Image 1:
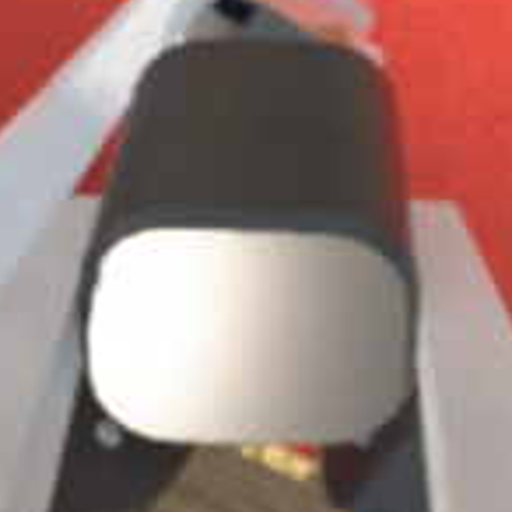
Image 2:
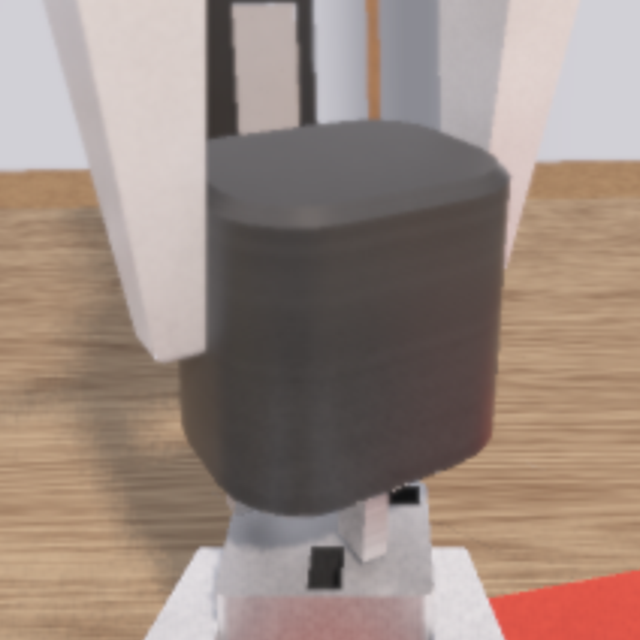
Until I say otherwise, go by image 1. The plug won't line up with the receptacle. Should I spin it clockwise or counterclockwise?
Spin it 32° clockwise.
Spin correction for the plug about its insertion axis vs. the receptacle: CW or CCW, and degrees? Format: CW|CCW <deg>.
CW 32
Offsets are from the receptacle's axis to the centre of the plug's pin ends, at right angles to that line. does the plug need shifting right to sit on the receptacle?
no
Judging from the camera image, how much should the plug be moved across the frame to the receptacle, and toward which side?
2 mm toward the left
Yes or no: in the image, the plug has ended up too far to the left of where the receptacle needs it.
No
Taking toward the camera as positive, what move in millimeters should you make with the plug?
-1 mm
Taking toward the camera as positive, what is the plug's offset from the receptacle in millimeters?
1 mm
